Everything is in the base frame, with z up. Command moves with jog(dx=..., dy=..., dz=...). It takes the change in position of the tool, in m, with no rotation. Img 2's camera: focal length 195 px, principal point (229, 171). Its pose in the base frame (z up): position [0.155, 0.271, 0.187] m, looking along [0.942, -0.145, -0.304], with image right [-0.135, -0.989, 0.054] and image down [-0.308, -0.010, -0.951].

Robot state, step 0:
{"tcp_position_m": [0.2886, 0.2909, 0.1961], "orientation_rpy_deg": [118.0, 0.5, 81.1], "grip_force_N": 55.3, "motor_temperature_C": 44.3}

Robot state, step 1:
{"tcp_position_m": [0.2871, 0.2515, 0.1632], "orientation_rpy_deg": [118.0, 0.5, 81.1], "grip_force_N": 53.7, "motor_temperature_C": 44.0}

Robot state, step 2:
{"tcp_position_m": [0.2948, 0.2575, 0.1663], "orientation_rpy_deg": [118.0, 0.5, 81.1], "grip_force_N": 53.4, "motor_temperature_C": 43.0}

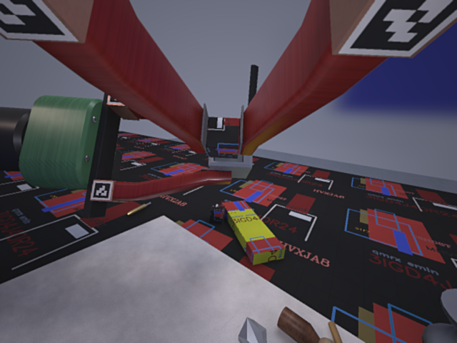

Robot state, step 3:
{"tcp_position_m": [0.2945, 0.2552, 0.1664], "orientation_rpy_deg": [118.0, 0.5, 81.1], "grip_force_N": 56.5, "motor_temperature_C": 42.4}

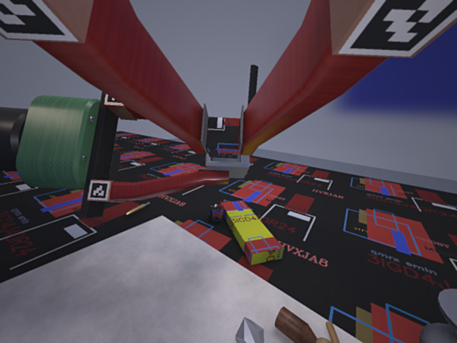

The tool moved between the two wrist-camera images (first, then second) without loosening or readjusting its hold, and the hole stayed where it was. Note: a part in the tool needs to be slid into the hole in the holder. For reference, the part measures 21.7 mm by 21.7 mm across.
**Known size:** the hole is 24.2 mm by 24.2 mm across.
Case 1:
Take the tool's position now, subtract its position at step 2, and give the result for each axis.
[-0.0003, -0.0023, 0.0001]

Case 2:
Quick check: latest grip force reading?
56.5 N
